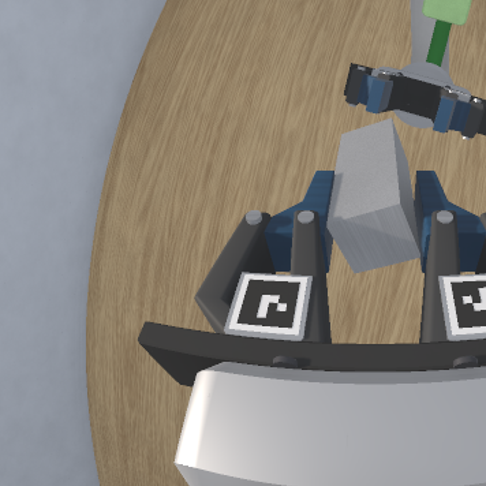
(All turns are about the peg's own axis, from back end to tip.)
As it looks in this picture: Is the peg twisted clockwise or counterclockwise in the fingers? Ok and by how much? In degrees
counterclockwise, 20°
